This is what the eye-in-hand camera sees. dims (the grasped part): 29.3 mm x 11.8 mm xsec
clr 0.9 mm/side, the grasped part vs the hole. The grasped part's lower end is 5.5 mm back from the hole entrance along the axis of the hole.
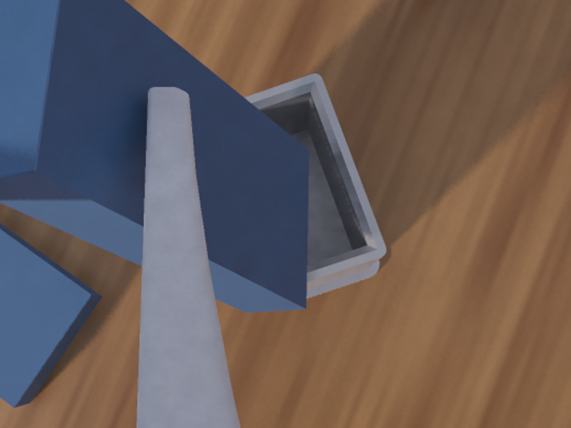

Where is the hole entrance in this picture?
(304, 177)
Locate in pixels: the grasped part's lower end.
(278, 230)
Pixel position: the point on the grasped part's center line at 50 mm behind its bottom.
(116, 129)
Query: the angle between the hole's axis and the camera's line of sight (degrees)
8.9°
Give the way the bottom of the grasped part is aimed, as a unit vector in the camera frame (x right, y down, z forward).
[0.54, 0.37, 0.76]
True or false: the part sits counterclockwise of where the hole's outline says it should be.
False.
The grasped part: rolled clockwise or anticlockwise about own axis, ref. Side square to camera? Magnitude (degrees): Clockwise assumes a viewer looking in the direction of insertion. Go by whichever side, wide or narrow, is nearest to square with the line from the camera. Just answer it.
anticlockwise, 33.9°
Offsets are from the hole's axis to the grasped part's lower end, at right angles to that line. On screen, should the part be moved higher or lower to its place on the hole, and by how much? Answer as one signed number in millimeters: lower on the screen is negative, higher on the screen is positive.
+10.5 mm
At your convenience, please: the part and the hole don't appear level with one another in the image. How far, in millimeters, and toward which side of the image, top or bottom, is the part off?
Toward the bottom, 10.5 mm
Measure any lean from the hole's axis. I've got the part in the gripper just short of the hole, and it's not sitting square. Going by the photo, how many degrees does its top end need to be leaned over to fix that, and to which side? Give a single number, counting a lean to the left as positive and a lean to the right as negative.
-25.4°
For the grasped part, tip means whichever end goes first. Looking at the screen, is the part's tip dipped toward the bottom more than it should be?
Yes
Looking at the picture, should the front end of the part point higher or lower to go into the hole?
higher
